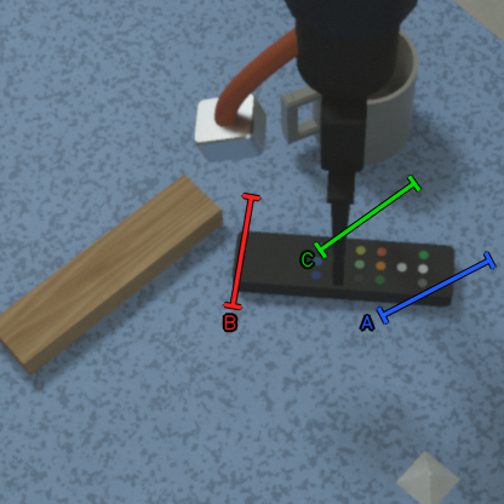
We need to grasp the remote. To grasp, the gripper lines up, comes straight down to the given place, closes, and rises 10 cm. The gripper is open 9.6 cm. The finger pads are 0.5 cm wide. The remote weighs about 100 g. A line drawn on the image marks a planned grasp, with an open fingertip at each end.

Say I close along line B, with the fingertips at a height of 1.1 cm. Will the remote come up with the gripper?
Yes.
